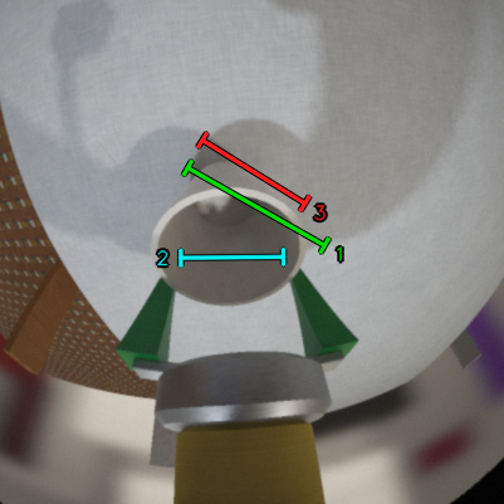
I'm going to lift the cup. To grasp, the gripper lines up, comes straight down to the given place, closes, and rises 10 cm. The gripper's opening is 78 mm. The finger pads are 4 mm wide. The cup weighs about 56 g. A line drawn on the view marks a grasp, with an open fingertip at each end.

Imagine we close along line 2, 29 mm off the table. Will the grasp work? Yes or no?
No
